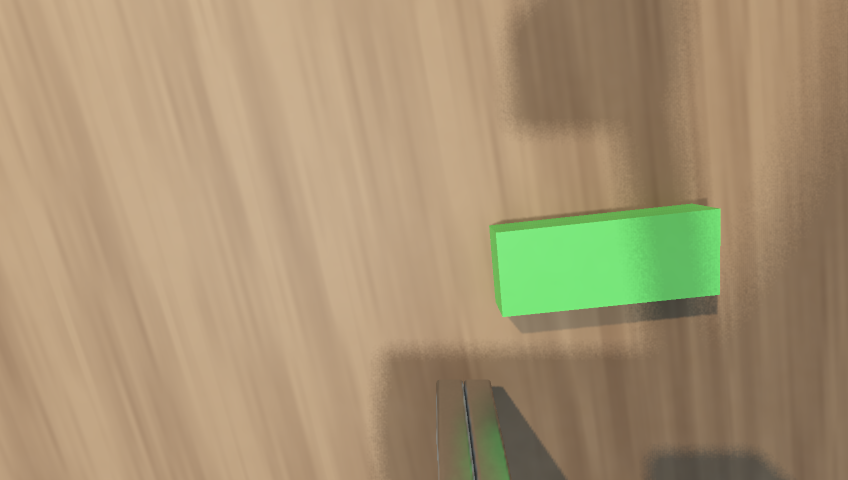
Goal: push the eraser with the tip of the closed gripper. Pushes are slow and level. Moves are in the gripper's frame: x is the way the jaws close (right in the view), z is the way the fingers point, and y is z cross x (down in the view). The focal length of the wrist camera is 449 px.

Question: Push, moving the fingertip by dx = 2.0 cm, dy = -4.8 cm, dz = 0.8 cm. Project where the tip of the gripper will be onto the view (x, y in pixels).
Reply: (544, 221)

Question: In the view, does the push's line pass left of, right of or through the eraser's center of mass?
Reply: Left of it

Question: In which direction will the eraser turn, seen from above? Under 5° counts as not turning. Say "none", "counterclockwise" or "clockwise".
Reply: clockwise

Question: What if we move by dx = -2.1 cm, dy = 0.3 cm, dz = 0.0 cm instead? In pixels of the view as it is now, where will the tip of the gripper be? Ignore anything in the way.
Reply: (384, 409)

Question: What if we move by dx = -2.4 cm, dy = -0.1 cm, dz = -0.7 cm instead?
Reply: (372, 414)
